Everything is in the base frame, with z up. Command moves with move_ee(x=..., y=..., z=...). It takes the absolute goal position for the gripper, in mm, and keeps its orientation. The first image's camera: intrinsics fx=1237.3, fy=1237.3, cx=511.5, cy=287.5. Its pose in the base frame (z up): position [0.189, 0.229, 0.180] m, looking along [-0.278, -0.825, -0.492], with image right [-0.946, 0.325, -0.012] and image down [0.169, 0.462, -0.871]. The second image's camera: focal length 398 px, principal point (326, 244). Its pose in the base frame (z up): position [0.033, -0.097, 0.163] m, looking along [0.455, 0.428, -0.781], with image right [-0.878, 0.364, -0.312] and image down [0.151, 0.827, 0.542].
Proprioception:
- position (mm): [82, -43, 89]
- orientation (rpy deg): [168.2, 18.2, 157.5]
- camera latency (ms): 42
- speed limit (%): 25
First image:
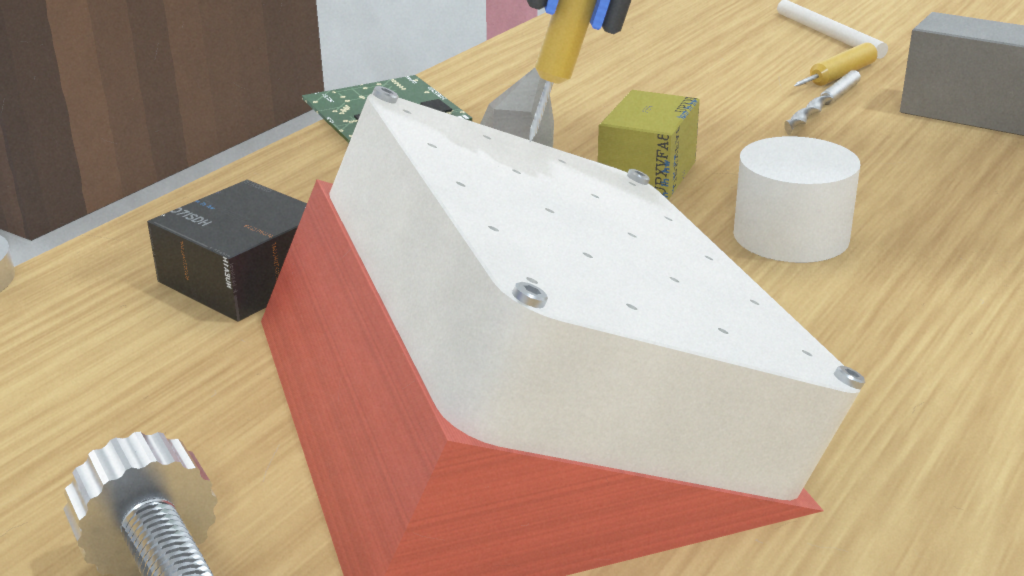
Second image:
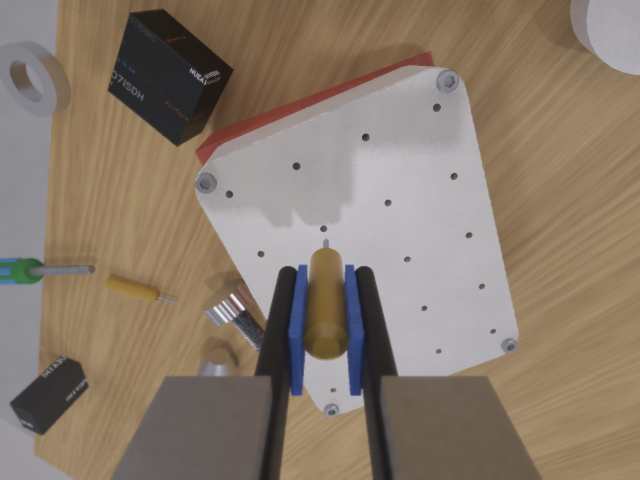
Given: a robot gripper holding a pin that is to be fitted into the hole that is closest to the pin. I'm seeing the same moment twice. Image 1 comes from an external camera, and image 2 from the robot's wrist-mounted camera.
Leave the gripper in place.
move_ee(x=82, y=-43, z=89)
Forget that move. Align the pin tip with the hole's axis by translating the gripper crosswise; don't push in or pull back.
move_ee(x=82, y=-43, z=89)
